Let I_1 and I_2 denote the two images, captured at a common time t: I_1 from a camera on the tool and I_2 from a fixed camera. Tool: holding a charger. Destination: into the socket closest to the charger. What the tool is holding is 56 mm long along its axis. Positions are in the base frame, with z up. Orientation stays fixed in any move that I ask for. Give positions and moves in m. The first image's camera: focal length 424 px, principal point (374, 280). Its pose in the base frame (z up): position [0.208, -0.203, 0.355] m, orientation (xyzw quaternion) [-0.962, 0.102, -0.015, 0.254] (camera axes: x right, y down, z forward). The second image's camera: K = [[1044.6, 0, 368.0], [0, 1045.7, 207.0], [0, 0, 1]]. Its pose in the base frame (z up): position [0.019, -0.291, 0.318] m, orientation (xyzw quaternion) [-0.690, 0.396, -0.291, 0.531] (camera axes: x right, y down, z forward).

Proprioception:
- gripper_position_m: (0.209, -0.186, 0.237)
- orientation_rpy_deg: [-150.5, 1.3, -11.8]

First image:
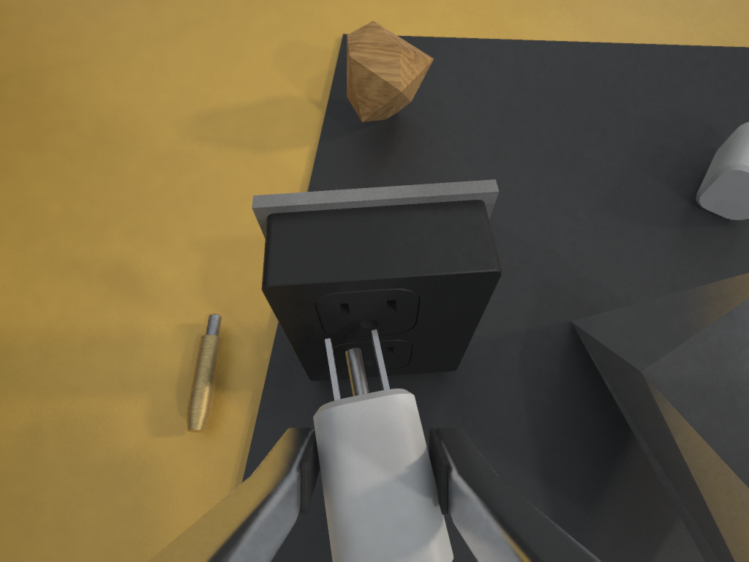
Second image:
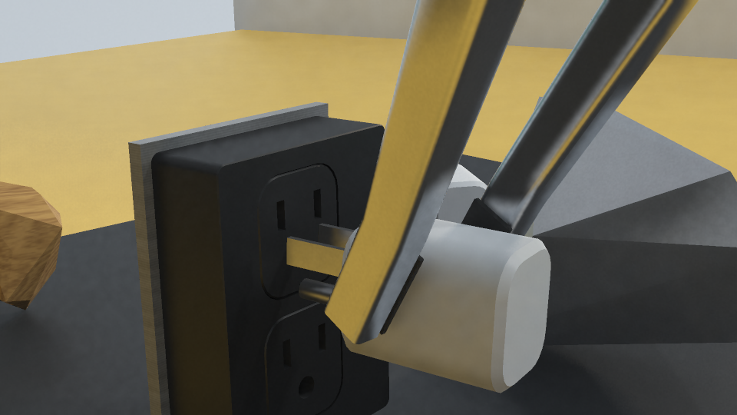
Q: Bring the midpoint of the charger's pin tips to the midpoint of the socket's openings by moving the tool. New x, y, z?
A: (0.215, -0.181, 0.243)
